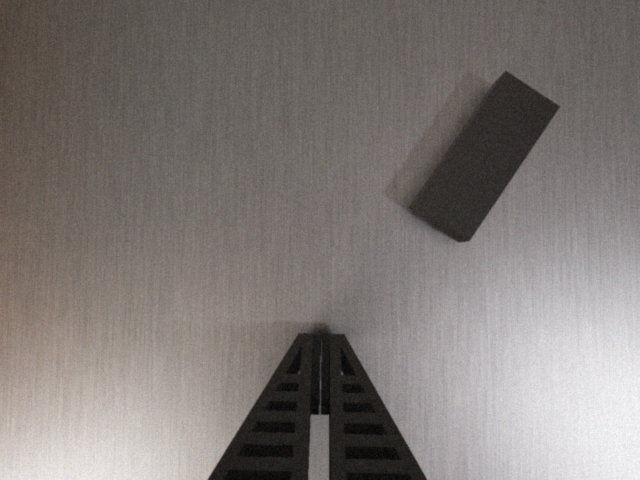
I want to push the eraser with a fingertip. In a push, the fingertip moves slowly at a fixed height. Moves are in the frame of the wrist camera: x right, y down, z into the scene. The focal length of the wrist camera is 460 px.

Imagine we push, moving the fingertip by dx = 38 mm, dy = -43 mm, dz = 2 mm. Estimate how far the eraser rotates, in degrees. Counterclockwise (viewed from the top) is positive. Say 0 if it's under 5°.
0
